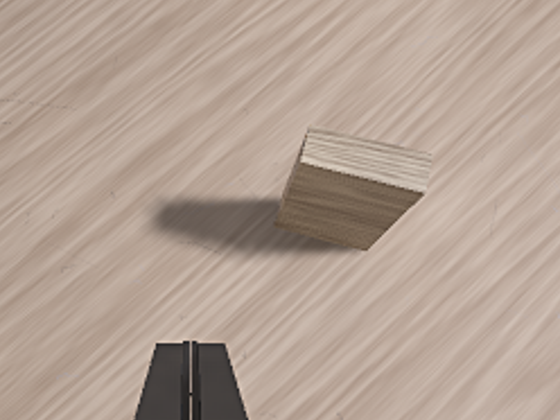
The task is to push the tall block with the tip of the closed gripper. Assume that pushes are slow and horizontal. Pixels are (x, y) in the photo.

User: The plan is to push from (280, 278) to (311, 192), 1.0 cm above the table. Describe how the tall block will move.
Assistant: It slides, and turns clockwise by about 50° (seen from above).
